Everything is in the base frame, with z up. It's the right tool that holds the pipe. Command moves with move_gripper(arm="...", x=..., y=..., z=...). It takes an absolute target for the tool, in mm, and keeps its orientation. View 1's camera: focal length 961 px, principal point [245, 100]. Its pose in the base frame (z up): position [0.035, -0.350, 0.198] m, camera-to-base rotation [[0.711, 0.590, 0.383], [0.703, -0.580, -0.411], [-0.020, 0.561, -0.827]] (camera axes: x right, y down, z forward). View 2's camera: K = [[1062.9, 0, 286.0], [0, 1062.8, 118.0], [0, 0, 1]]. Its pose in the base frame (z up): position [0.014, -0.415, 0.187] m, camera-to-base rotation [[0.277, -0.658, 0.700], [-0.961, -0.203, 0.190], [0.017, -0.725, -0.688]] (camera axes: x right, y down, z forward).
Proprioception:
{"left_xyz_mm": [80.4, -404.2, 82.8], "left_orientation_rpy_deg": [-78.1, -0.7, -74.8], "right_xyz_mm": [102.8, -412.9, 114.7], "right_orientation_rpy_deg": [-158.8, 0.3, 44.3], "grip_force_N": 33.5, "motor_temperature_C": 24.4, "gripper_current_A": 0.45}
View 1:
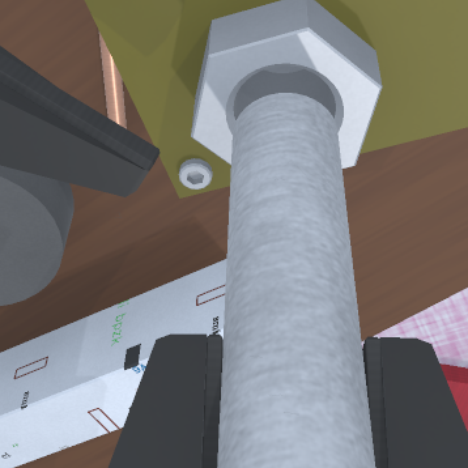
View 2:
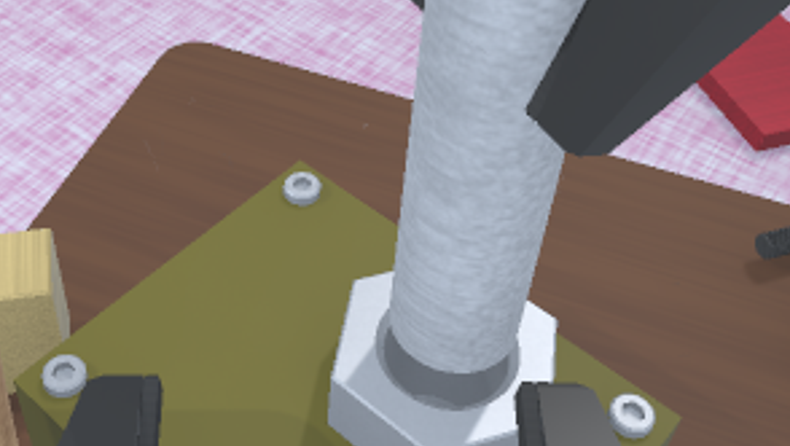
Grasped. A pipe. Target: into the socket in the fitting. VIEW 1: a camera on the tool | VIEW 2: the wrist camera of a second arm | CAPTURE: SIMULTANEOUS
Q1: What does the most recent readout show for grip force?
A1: 33.5 N
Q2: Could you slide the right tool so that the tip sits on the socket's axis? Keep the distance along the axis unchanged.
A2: move_gripper(arm="right", x=102.8, y=-412.9, z=114.7)
